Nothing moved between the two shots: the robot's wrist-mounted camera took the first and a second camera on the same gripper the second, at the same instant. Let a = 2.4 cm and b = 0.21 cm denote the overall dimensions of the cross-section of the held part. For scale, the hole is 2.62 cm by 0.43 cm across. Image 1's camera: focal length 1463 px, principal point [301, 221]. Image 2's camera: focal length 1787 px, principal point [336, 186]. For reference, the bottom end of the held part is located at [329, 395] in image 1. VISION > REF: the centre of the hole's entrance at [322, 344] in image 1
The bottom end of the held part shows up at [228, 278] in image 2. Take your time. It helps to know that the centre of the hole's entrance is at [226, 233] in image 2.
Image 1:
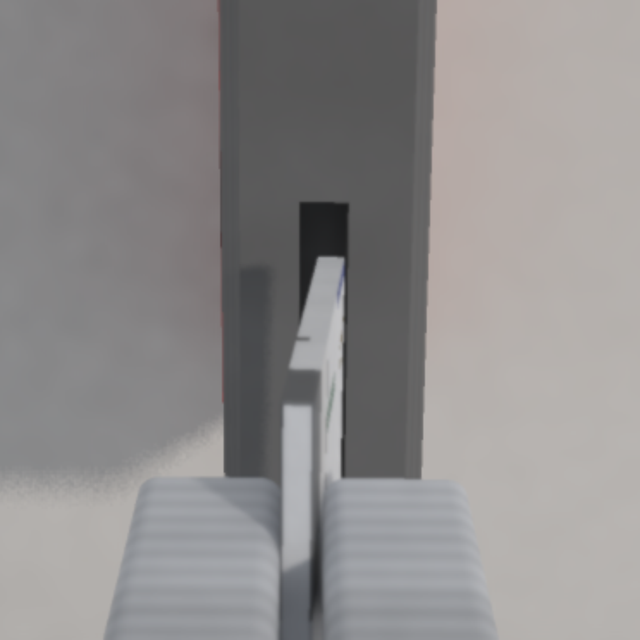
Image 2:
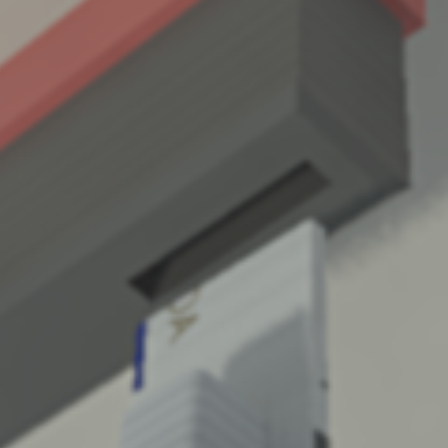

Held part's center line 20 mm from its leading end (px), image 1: [310, 500]
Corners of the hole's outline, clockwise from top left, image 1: [299, 202], [348, 202], [344, 479], [297, 478]
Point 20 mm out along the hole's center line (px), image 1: [325, 443]
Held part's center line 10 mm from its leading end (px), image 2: [226, 352]
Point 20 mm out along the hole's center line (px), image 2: [217, 367]
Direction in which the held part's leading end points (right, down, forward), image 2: [-0.02, -0.69, 0.72]
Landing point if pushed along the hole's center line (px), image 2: [232, 225]
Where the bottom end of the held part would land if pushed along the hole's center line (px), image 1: [328, 357]
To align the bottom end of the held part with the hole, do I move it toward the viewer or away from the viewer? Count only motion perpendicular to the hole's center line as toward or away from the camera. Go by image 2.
Away
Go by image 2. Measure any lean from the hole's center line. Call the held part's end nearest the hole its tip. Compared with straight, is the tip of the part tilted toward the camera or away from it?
The tip is tilted 4.7° toward the camera.
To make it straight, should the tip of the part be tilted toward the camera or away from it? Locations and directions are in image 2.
The tip should be tilted 4.7° away from the camera.
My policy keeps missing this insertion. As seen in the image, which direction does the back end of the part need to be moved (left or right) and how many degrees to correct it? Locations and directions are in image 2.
Left, 1.7 degrees
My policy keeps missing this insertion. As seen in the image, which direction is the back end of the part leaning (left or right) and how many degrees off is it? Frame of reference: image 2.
Right, 1.7 degrees
